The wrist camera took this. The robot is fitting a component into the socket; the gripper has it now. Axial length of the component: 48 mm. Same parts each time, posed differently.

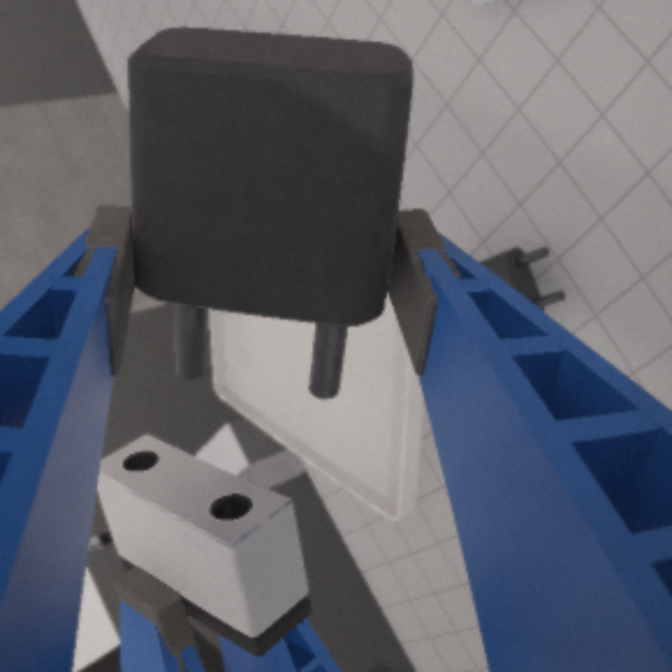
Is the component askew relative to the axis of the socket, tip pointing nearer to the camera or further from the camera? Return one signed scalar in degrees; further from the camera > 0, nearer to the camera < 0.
13
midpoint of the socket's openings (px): [182, 483]

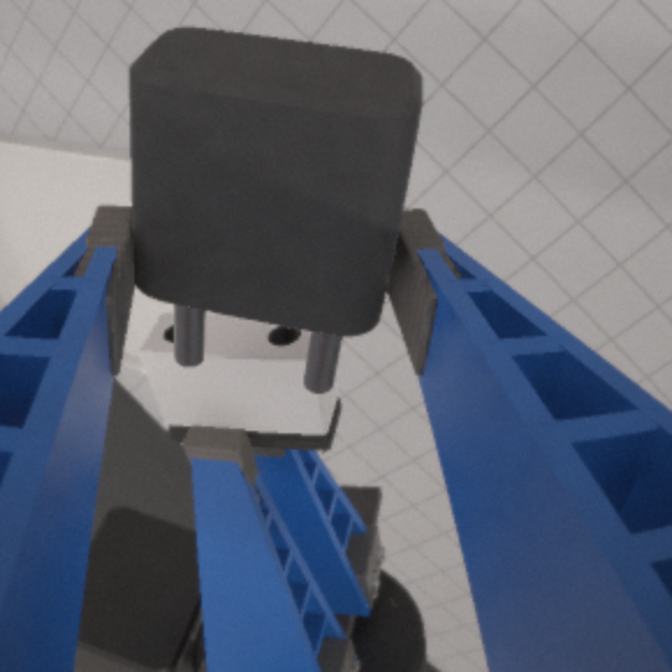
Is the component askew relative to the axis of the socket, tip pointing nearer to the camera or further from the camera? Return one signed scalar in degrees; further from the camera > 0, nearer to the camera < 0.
8
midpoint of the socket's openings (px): [229, 334]

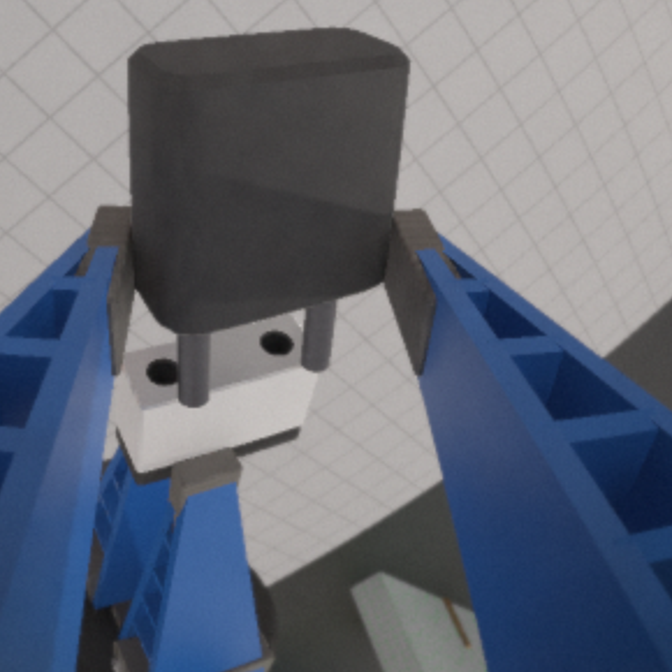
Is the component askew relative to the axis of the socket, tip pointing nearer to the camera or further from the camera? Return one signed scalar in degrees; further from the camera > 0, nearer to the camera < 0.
-9
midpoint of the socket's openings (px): [222, 357]

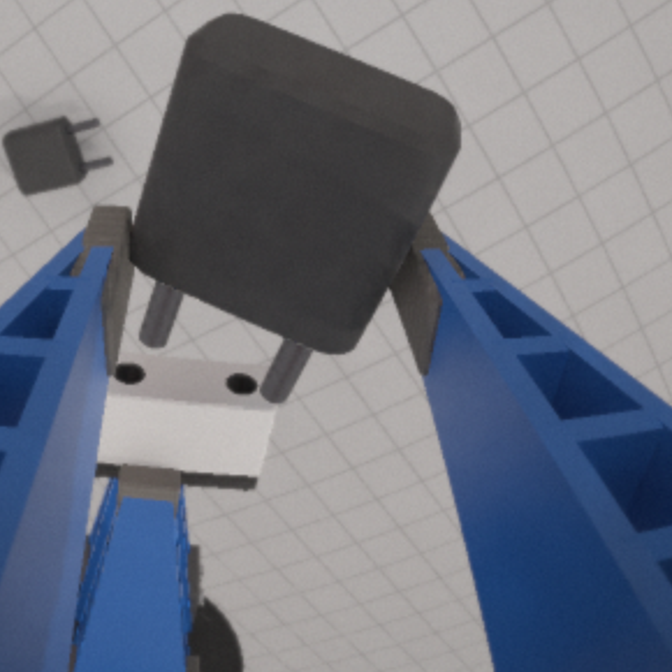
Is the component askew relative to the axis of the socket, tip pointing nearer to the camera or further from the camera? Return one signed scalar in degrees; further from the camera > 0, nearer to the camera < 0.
4
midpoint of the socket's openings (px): [185, 379]

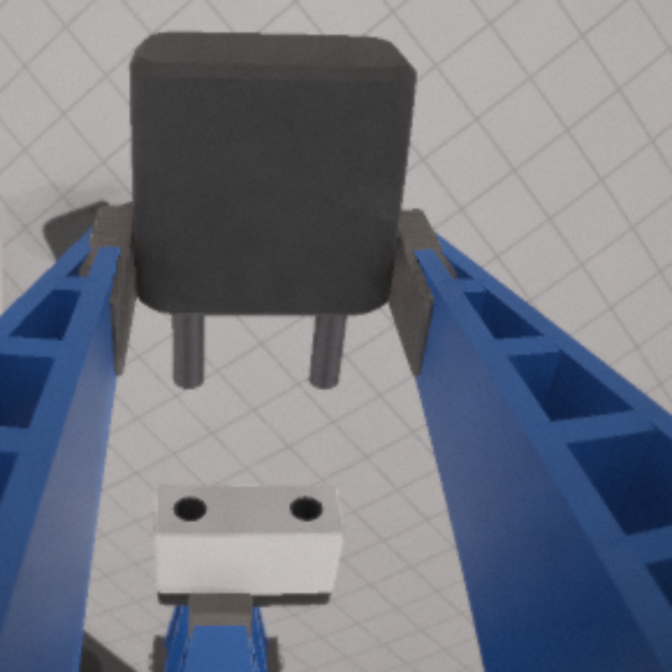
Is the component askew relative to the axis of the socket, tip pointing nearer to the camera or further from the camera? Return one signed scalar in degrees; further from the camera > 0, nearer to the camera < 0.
0
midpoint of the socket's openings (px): [248, 509]

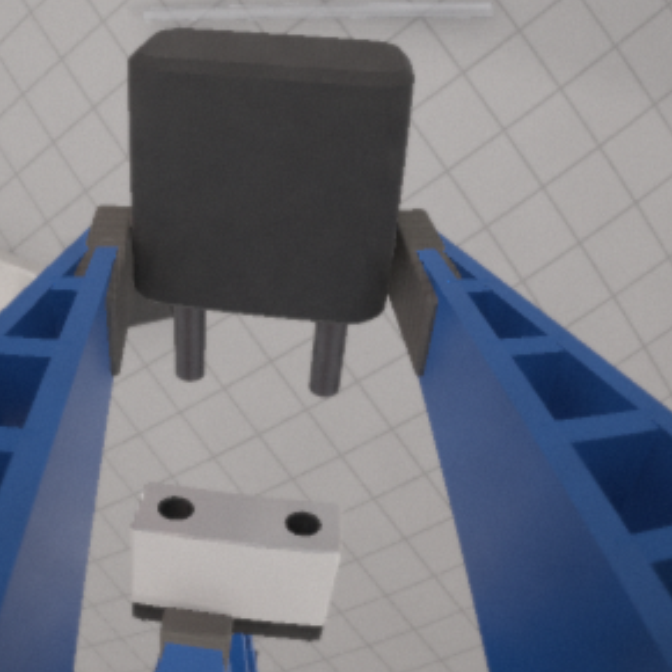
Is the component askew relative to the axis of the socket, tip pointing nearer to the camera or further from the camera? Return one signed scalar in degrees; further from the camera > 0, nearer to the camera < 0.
7
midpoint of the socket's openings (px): [239, 516]

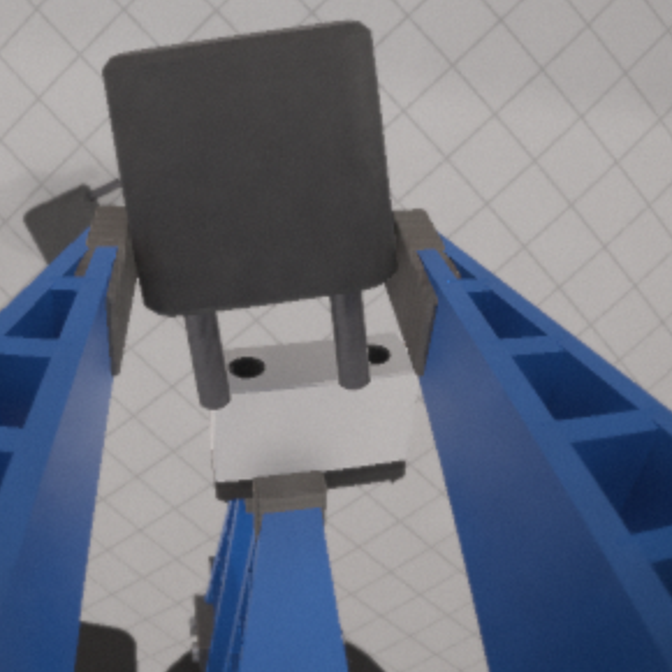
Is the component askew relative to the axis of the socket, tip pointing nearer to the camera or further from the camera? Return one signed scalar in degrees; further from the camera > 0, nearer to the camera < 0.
-8
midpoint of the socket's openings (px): [310, 361]

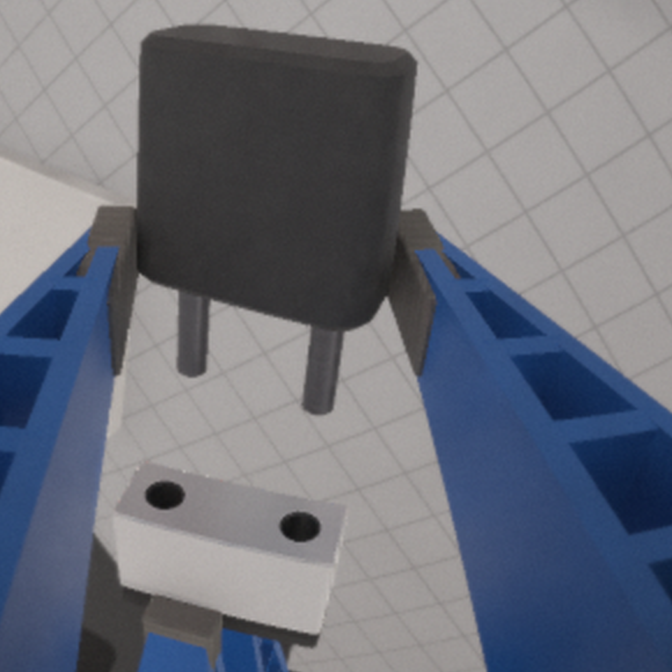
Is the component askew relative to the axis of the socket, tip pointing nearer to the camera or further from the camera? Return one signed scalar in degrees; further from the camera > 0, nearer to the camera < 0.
-5
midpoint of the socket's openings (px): [231, 511]
